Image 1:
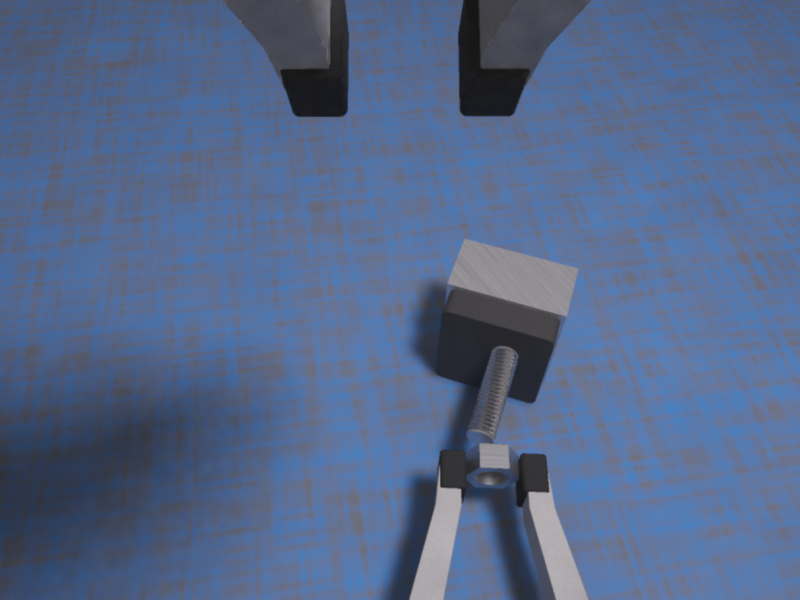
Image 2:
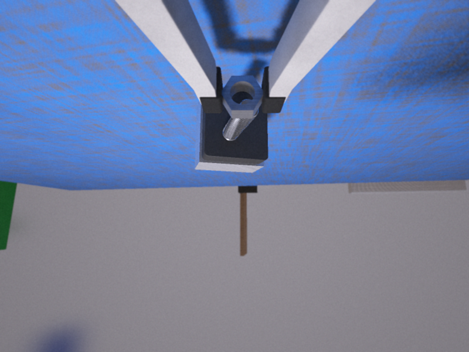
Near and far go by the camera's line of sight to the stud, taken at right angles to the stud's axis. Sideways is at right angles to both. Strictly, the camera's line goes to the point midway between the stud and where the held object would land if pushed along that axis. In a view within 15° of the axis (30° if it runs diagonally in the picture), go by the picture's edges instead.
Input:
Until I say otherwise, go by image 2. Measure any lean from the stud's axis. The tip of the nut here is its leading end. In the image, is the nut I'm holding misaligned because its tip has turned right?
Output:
Yes
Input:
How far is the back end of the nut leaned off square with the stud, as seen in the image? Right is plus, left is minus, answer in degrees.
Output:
-14.2°
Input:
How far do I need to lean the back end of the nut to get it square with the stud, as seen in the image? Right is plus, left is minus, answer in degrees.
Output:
14.2°
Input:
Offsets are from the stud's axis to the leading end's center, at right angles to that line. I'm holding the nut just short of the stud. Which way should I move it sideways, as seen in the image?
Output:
Right.
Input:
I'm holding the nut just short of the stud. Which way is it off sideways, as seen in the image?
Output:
Left.
